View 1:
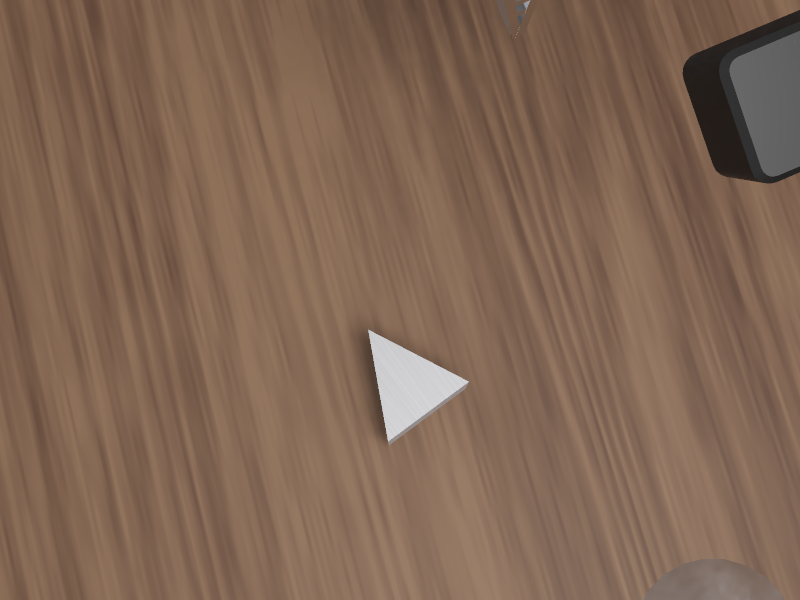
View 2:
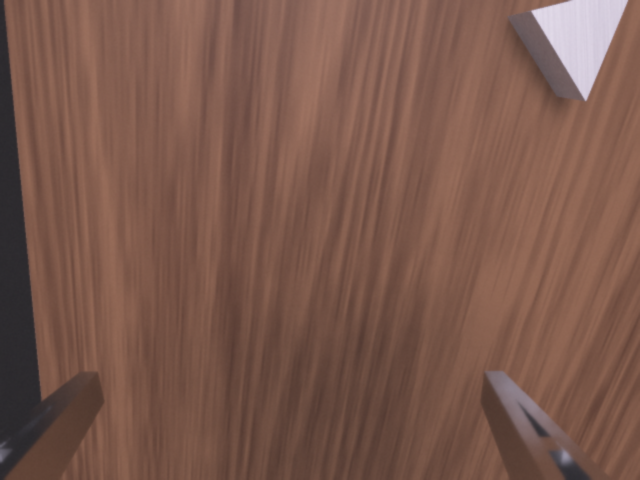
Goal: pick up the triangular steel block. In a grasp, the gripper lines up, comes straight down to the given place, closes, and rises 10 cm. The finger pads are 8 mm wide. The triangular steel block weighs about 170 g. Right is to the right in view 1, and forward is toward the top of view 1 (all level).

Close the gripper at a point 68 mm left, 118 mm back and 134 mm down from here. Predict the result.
It's held firmly, and lifts cleanly.
